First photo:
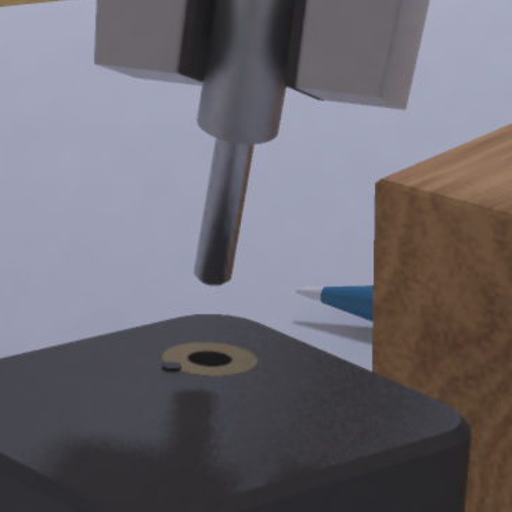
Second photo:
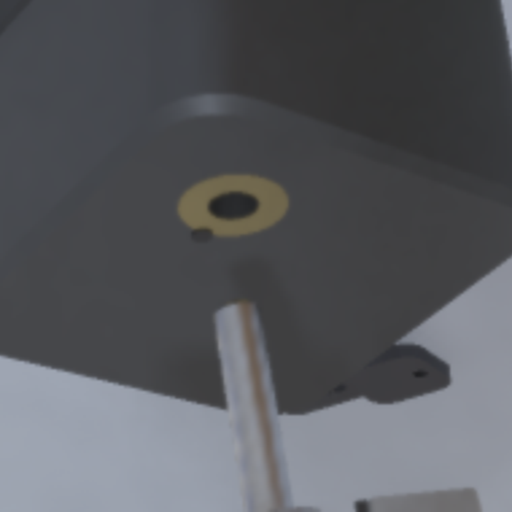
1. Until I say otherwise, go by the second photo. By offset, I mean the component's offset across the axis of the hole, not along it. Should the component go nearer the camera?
Yes
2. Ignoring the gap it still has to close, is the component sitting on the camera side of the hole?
No
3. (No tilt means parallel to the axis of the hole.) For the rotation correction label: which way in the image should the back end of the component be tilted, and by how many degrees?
Left, 8°
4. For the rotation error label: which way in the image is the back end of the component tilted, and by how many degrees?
Right, 8°
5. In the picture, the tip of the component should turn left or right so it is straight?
right
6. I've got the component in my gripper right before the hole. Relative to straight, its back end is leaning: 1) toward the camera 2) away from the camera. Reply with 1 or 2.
2
